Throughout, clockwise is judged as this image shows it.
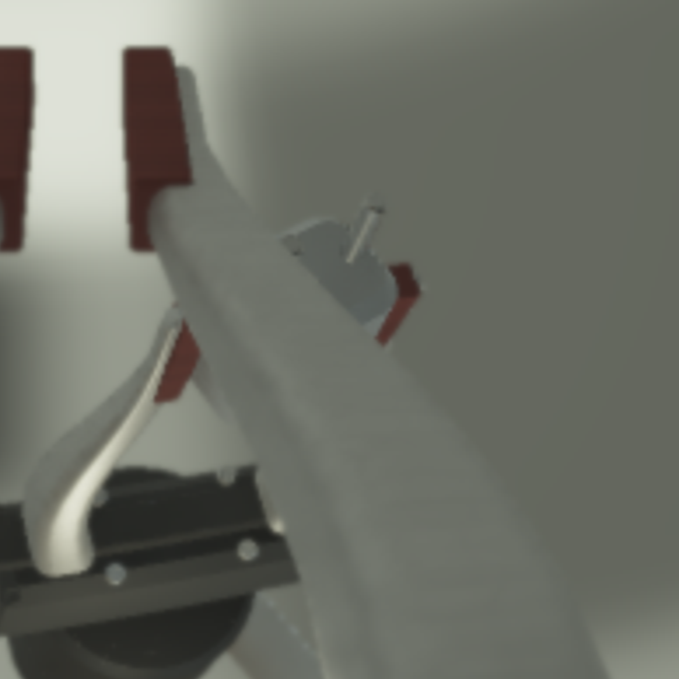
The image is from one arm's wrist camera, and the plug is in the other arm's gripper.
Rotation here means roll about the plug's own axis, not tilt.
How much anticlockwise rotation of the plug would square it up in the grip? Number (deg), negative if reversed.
-19
